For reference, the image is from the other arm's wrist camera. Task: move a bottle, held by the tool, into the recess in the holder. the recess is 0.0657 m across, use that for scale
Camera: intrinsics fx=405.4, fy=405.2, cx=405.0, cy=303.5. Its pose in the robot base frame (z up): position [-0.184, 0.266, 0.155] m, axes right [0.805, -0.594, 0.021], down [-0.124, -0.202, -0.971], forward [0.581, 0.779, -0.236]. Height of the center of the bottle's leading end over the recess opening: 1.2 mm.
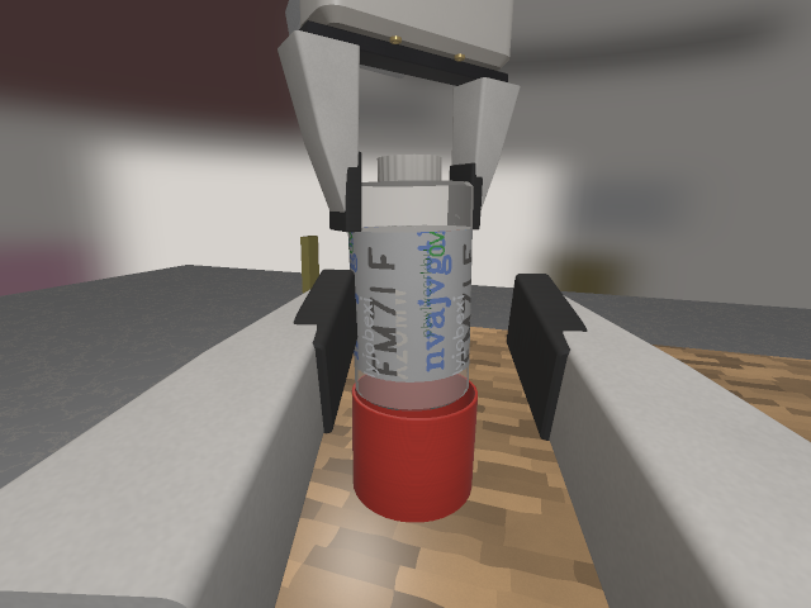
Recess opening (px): (414, 387)

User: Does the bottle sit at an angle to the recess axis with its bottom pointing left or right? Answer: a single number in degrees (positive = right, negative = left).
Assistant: 2

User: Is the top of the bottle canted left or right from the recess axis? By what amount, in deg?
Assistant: Left, 2°
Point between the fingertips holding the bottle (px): (409, 229)
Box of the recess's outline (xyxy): [355, 365, 474, 418]

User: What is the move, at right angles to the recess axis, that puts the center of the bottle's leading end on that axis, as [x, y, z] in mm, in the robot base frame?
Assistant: [0.8, -1.6, 0.0]
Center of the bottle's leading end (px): (412, 385)

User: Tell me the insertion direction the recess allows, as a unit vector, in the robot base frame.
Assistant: [0.00, 0.00, -1.00]
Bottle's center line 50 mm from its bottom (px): (410, 297)

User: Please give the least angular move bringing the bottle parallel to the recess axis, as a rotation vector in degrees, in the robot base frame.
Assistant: [1, 2, 0]
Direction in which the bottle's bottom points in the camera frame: [0.01, 0.97, 0.24]
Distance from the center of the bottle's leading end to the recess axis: 1.8 mm
